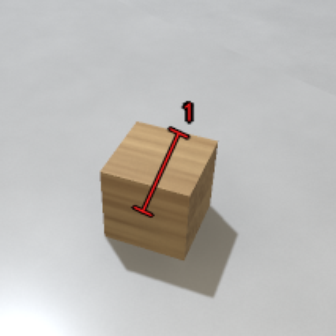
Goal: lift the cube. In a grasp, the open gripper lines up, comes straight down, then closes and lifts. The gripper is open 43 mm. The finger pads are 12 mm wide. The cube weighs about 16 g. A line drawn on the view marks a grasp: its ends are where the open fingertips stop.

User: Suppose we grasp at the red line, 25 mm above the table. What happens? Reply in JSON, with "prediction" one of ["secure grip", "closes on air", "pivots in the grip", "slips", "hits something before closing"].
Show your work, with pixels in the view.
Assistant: Open fingertips: (142, 211) and (178, 133)
Way in: clear.
The fingers overlap it by 6 mm from their tips.
Width at the pads: 30 mm
Once gripped, the pads press on it about 5° from head-on.
Weight: about 16 g
Center of mass: (160, 189), 1 mm horizontally from the middle of where it's gripped
The pads can hold that.
Answer: {"prediction": "secure grip"}
